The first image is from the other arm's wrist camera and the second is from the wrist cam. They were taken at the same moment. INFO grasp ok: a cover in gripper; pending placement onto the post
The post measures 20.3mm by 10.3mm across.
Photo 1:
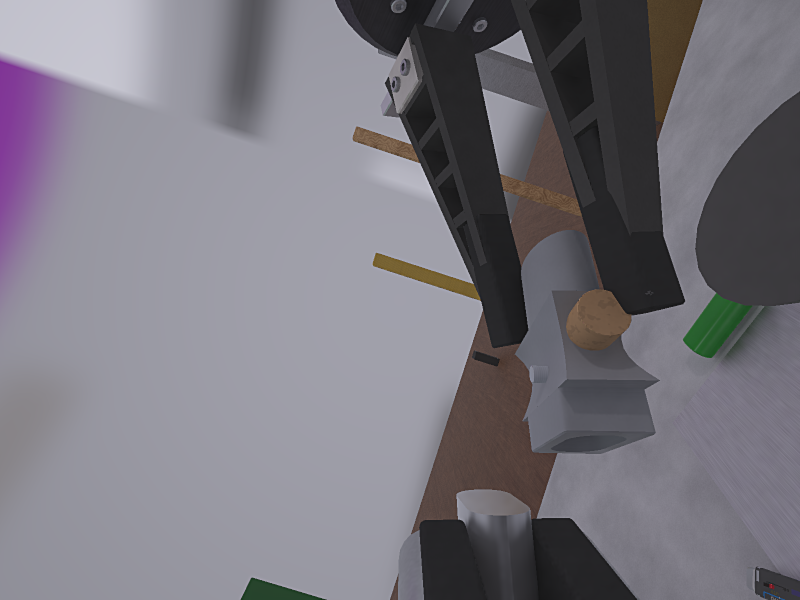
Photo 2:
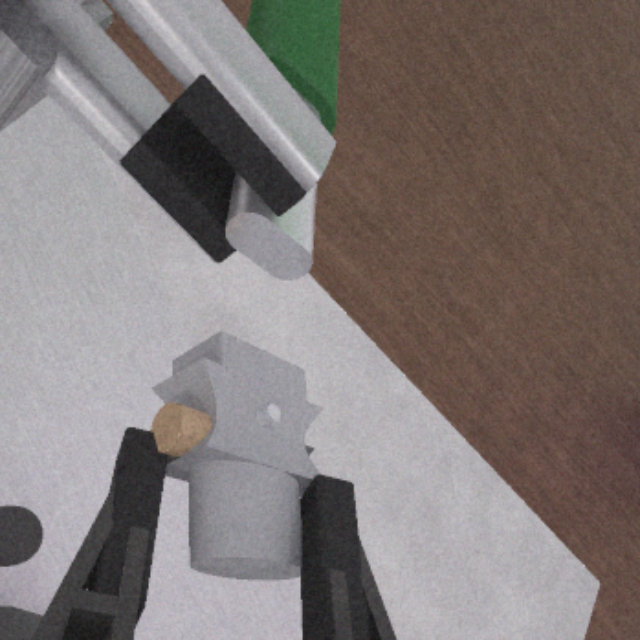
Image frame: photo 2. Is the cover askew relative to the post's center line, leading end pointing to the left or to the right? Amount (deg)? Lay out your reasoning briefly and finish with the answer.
Leading end at [240, 365]
30 mm back along its center line: [246, 488]
If it were straight, that would be at [225, 475]
The difference has a component of 22.4 px to the right
At about 4.78 px/mm, that's 22.4 / 4.78 = 4.7 mm
Its rear end leans asin(4.7 / 30) = 9° that way, so its leading end points to the left
So: 9 deg left
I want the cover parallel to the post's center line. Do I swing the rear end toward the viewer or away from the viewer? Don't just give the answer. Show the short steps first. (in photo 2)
If it were straight, the cover would be seen about 49° from end-on
It's seen about 61° from end-on
Its rear end leans 61 - 49 = 12° away from the viewer, so its leading end points toward the viewer
So: toward
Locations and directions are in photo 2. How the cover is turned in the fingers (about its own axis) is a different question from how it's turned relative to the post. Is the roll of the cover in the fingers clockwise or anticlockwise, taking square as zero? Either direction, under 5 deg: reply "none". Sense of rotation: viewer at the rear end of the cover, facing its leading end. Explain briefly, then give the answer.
Across its leading end, its midline runs from [194, 345] to [280, 383]
Square in the fingers, that would run from [181, 358] to [295, 371]
So it's rolled about 27° clockwise
So: clockwise
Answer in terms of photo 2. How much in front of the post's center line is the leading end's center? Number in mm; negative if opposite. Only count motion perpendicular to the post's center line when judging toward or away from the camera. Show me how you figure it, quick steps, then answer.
Photo 2: leading end at [240, 365], post at [269, 248]
Photo 1: leading end at [586, 444], post at [490, 500]
Let g be the gap along the axis, d the offset away from photo 2's camera, and s the offset to the right in photo 2
s ≈ -3.1 mm
In photo 2 it looks 26.9 mm out along the axis: 0.64 g + 0.77 d + 0.01 s = 26.9
In photo 1 it looks 11.3 mm out along the axis: 0.98 g + 0.15 d + 0.13 s = 11.3
Solving: g = 7.5 mm, d = 28.7 mm
So: -28.7
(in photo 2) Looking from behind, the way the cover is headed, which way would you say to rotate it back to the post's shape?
Counterclockwise.
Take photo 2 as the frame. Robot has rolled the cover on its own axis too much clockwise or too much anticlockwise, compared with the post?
clockwise
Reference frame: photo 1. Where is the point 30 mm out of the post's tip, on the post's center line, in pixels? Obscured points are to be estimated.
[477, 334]
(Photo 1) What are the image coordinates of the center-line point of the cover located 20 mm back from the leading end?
[570, 357]
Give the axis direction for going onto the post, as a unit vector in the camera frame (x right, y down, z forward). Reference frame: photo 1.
[0.03, 0.97, -0.25]
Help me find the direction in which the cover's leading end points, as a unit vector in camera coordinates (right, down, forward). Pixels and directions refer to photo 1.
[-0.03, 0.88, -0.47]
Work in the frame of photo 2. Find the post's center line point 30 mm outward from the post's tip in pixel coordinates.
[256, 358]
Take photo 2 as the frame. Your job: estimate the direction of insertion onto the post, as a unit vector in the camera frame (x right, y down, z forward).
[0.07, -0.80, 0.59]
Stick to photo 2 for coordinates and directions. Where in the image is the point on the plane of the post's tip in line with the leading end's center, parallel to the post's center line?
[243, 341]
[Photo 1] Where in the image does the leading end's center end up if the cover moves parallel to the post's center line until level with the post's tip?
[591, 481]
